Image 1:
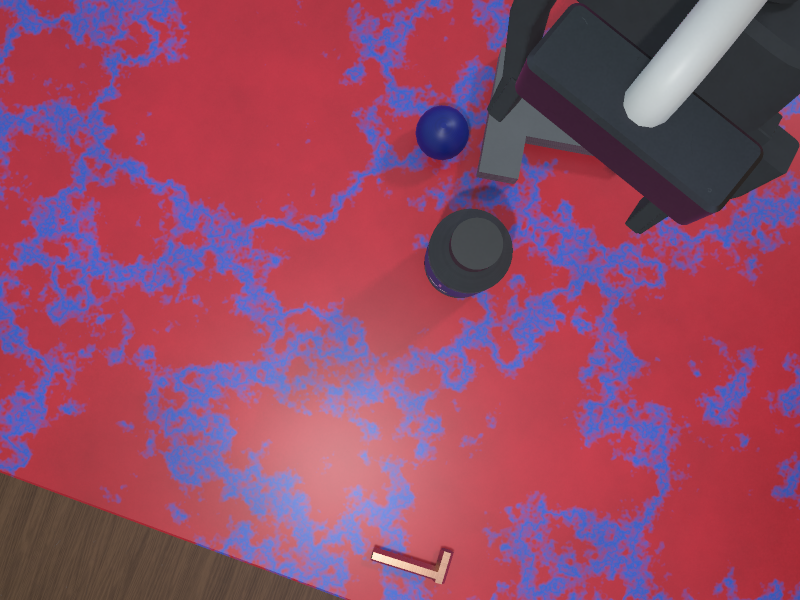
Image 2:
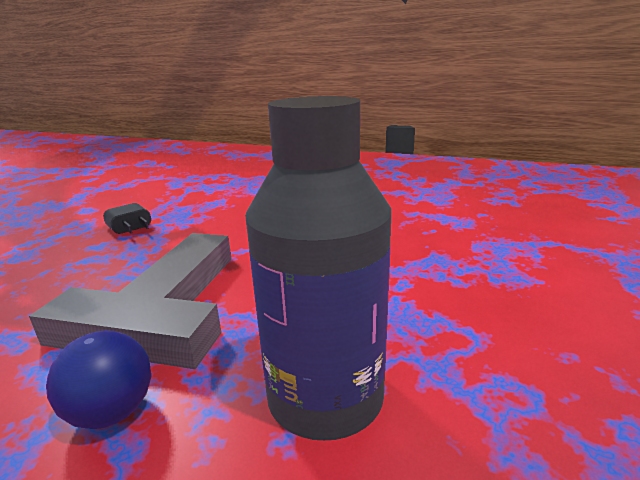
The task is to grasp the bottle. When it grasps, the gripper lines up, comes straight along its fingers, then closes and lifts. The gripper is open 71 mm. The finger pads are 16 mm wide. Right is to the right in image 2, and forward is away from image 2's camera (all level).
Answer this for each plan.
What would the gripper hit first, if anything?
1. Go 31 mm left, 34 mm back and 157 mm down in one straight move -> The ball
